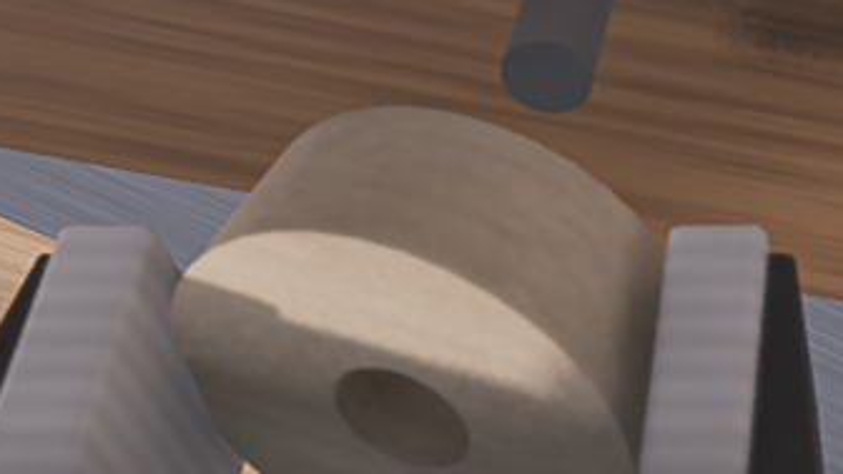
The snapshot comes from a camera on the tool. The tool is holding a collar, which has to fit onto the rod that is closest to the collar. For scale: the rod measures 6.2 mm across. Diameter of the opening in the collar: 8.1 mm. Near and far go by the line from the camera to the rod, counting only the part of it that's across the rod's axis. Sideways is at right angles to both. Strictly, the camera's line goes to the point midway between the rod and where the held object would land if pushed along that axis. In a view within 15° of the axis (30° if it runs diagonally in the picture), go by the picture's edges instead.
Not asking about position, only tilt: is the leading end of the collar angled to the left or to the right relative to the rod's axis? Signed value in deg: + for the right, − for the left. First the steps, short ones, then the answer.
Leading end at (486, 287)
10 mm back along its center line: (408, 407)
If it were straight, that would be at (450, 411)
The difference has a component of 41.8 px to the left
At about 18.53 px/mm, that's 41.8 / 18.53 = 2.3 mm
Its back end leans asin(2.3 / 10) = 13° that way, so its leading end points to the right
=> 13
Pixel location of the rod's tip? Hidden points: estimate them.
(546, 77)
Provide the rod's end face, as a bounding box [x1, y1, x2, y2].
[500, 41, 592, 113]
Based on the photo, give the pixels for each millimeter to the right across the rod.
15.2
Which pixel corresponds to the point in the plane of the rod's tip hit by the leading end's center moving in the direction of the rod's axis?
(546, 78)
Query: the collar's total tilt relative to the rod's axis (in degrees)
14 deg
